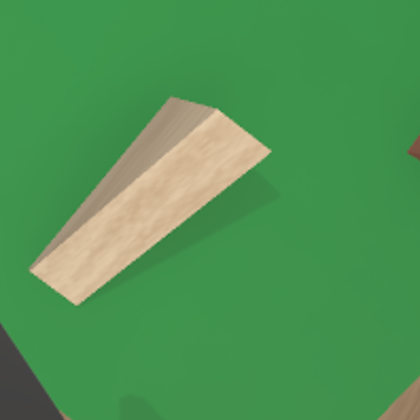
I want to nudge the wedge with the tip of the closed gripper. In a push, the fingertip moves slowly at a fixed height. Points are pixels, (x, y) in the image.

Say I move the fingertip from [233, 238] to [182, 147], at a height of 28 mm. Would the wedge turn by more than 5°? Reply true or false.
true
